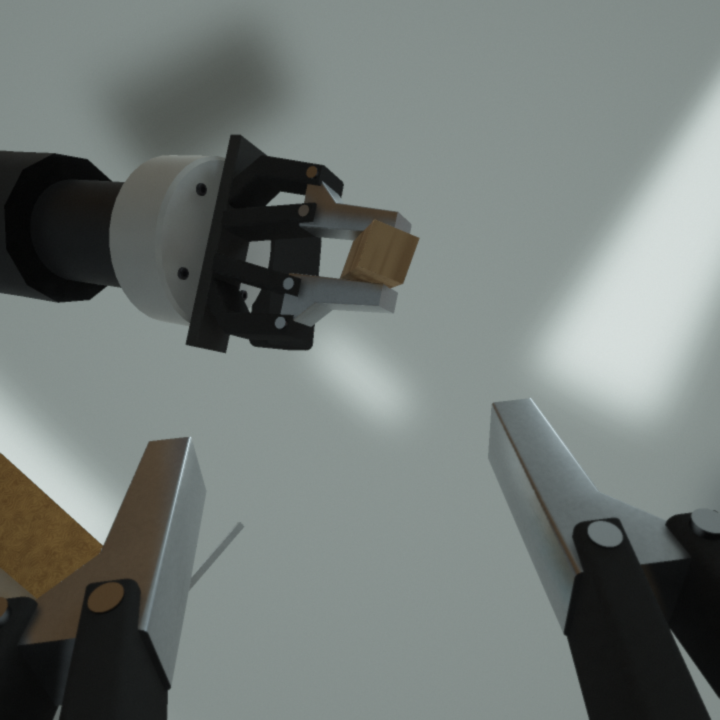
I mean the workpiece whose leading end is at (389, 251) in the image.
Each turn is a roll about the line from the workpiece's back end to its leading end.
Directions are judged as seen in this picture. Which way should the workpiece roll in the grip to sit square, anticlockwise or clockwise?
Anticlockwise

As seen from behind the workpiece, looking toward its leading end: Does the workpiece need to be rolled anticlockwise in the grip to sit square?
No

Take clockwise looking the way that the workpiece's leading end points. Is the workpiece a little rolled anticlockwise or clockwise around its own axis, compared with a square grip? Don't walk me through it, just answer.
Anticlockwise

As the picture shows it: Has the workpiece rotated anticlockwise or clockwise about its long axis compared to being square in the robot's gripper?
Clockwise
